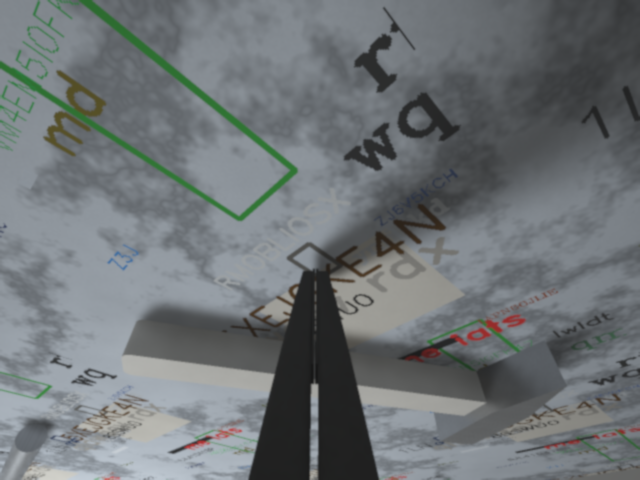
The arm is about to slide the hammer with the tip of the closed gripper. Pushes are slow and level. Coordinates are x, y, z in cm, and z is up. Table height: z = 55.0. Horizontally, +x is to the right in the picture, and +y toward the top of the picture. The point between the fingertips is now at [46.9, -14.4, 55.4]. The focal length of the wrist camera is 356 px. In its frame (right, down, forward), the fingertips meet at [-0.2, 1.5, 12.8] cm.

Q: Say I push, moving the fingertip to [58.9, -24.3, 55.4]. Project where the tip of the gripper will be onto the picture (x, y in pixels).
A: [530, 391]

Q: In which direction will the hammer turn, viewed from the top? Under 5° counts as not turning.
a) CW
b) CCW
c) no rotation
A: a
